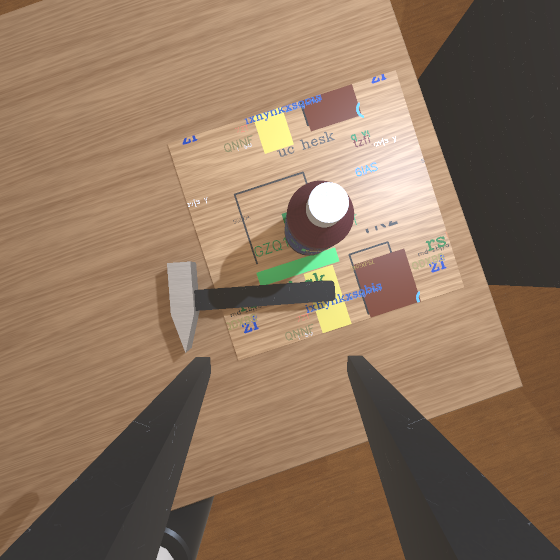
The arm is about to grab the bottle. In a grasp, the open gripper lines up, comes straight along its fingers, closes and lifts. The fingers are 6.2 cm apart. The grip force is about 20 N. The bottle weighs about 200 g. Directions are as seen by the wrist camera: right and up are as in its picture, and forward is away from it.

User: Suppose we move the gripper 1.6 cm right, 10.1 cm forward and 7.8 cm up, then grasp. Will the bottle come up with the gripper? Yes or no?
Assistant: No

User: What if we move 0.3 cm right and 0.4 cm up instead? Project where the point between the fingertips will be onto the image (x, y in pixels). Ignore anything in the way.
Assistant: (285, 354)

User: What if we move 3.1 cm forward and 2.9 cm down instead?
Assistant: (279, 402)

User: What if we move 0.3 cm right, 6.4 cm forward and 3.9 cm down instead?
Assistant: (284, 398)

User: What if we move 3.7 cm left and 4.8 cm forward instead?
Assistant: (218, 342)

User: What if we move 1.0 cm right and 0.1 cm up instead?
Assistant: (300, 361)

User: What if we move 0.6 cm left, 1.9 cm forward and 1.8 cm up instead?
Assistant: (267, 319)

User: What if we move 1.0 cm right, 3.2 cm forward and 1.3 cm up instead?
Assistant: (297, 324)

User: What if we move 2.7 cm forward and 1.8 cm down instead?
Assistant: (279, 383)
